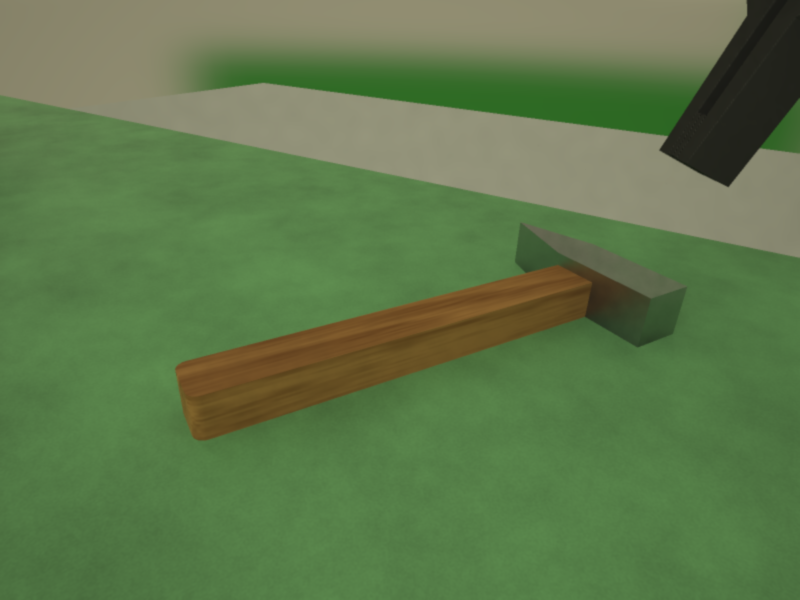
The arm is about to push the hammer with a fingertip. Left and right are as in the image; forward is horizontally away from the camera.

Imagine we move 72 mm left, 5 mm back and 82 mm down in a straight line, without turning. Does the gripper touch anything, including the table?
Yes
